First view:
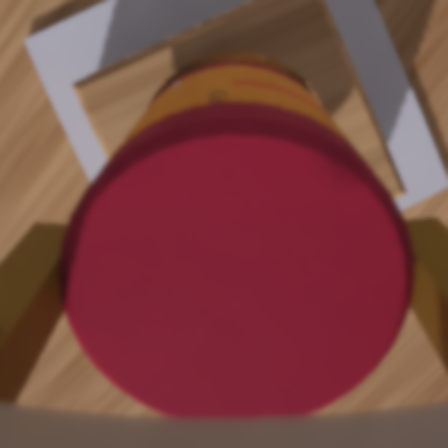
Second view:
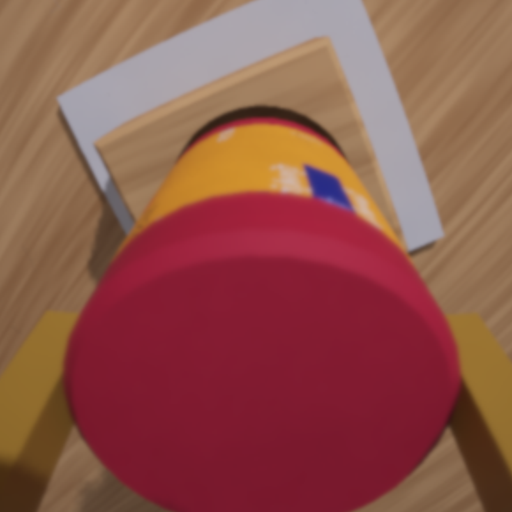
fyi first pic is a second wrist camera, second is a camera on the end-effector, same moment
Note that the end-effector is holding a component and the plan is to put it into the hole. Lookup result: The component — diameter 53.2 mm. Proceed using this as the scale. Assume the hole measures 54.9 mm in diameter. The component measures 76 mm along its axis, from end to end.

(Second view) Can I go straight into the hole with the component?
Yes. It's lined up and straight, so slide it straight in.
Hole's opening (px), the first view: (235, 147)
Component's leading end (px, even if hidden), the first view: (235, 162)
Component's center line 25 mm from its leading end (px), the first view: (236, 191)
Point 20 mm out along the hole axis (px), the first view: (235, 166)
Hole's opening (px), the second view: (262, 198)
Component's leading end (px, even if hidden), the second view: (261, 216)
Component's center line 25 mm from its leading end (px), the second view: (261, 257)
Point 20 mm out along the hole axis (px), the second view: (262, 222)
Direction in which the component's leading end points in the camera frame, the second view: [0.00, -0.31, 0.95]
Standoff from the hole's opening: 15.5 mm
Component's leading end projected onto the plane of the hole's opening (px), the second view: (262, 198)
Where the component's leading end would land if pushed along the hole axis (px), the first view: (235, 147)
